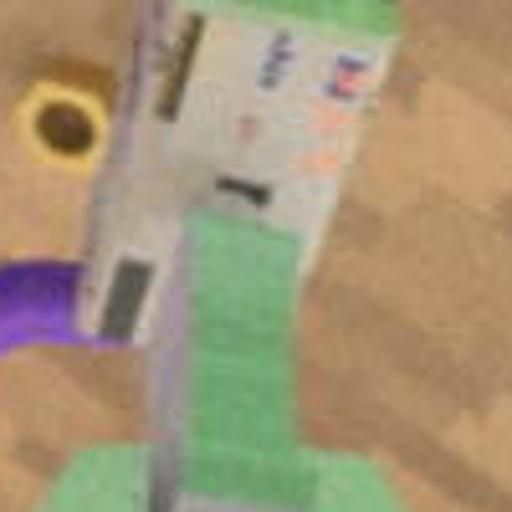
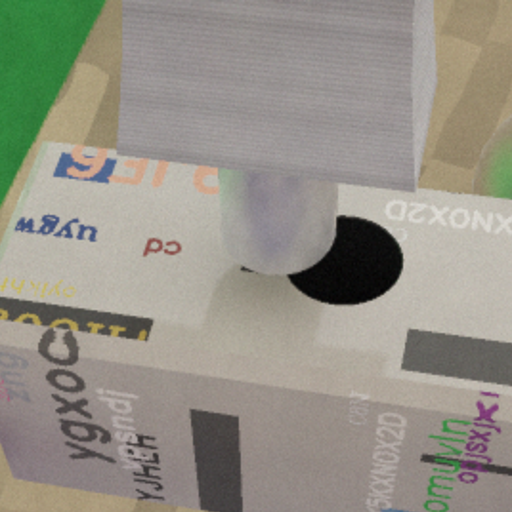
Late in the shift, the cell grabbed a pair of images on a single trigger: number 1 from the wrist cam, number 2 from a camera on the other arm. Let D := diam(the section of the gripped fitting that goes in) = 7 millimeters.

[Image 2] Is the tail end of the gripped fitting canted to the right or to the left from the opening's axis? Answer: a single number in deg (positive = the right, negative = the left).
0
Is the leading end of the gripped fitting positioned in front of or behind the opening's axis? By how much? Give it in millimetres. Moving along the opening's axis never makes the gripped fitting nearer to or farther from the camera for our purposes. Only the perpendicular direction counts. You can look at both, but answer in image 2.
1 mm in front
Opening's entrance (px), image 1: [224, 235]
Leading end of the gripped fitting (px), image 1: [220, 220]
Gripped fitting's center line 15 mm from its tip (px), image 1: [218, 355]
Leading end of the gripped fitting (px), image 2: [278, 234]
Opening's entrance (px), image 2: [343, 259]
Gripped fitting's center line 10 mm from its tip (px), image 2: [279, 98]
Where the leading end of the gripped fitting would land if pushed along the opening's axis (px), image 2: [277, 266]
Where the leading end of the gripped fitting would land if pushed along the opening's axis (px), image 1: [220, 197]
